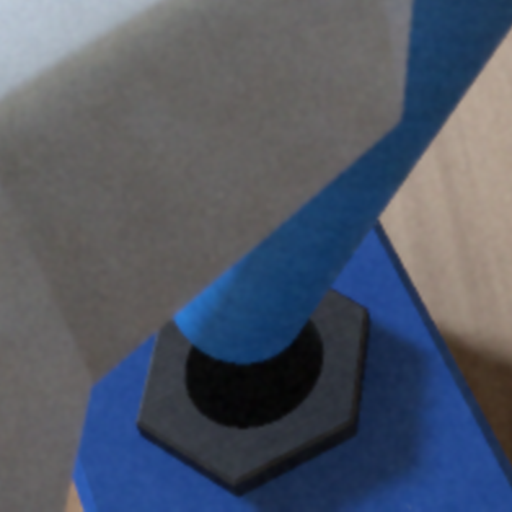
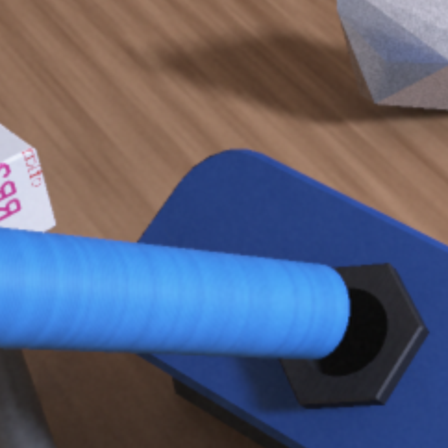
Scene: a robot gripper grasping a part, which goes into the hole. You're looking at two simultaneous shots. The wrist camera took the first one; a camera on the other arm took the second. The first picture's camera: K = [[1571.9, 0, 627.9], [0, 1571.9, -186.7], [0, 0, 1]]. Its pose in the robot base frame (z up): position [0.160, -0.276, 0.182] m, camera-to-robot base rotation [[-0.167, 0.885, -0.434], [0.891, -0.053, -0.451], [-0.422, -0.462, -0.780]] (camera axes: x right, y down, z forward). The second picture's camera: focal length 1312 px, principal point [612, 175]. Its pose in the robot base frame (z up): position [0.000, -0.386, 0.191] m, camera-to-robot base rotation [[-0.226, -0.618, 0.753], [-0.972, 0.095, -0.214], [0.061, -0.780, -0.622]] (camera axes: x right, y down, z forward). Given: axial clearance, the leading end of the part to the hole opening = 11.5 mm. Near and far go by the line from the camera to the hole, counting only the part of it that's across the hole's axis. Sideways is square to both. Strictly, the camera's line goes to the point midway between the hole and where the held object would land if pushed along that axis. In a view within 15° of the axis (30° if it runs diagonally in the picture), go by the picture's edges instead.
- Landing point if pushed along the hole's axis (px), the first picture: [256, 353]
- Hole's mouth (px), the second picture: [344, 331]
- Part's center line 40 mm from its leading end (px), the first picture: [382, 69]
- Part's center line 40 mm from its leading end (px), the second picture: [67, 292]
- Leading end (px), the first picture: [239, 296]
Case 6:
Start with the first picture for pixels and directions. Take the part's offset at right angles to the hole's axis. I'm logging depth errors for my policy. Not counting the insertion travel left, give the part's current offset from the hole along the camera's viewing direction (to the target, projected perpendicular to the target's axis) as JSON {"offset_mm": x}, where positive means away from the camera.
{"offset_mm": 0.9}
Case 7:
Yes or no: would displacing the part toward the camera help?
Yes
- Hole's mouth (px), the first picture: [254, 362]
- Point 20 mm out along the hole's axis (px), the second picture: [287, 285]
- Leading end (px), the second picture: [314, 311]
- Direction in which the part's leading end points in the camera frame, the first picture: [-0.45, 0.66, 0.60]
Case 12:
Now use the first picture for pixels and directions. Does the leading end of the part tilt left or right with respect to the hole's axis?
Left
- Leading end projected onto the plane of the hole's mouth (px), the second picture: [346, 336]
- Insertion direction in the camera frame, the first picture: [-0.01, 0.73, 0.68]
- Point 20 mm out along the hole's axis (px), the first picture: [222, 259]
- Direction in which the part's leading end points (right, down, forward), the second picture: [0.56, 0.14, 0.82]
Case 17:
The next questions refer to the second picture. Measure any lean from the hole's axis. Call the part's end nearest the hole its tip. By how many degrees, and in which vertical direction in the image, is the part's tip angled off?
24° up
